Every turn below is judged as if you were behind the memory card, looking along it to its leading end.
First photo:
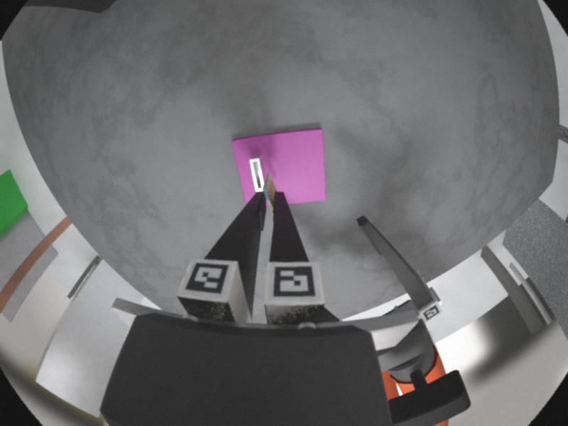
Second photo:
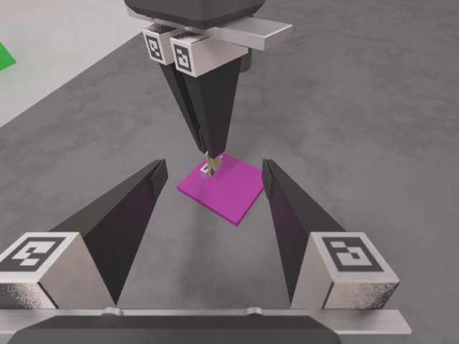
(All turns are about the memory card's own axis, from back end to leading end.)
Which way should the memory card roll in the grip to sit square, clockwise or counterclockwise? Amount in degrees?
clockwise, 18°
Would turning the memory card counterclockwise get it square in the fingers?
no
